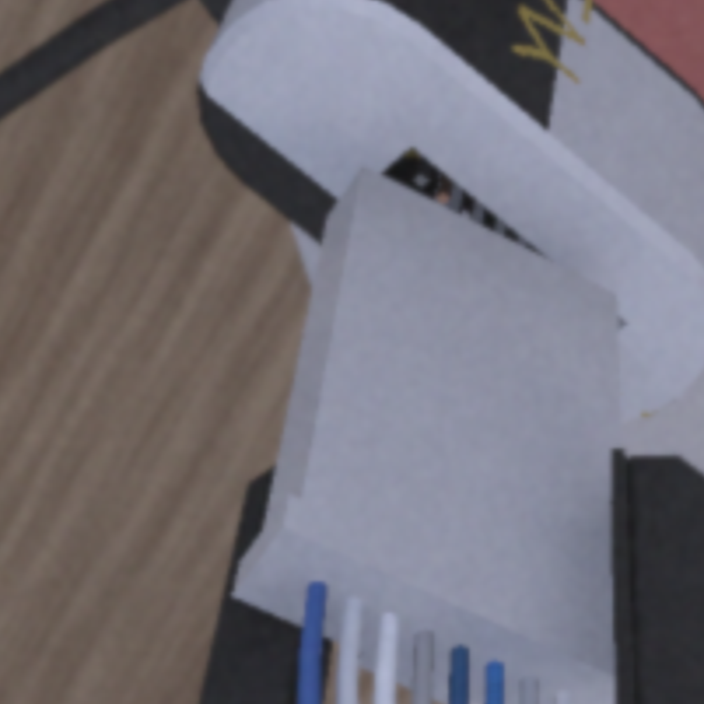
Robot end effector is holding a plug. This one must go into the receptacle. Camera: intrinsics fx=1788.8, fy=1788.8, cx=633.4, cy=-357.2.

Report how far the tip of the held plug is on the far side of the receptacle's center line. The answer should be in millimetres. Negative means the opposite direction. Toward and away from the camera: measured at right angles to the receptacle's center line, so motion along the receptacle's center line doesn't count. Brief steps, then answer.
Tip at (474, 252), receptacle at (495, 258)
Gap along the axis ≈ 3.0 mm
Pushed straight in, it lands at (480, 222)
Its miss has a component of 33.1 px towards the camera
Scale that way ≈ 12.23 px/mm
Offset = 33.1 / 12.23 = 2.7 mm
So: -2.7
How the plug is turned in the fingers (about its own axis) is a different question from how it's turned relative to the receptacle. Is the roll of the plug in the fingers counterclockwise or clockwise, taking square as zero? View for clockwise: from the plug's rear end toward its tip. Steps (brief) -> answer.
Across its tip, its midline runs from (345, 188) to (598, 315)
Square in the fingers, that would run from (326, 254) to (621, 251)
So it's rolled about 32° clockwise
So: clockwise
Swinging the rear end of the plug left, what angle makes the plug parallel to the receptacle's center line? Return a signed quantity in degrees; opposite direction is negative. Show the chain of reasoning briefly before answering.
Tip at (474, 252)
20 mm back along its center line: (454, 494)
If it were straight, that would be at (425, 500)
The difference has a component of 27.3 px right
At about 18.49 px/mm, that's 27.3 / 18.49 = 1.5 mm
Its rear end leans asin(1.5 / 20) = 4° that way, so its tip points left
So: 4
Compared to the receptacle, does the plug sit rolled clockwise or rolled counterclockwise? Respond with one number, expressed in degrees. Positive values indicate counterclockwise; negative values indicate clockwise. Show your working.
Across its tip, its midline runs from (345, 188) to (598, 315)
Matched to the receptacle, that would run from (363, 167) to (580, 334)
So it's rolled about 12° counterclockwise
So: 12
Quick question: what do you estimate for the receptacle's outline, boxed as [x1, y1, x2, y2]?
[358, 145, 628, 365]
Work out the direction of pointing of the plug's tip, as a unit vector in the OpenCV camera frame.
[-0.03, -0.33, 0.94]
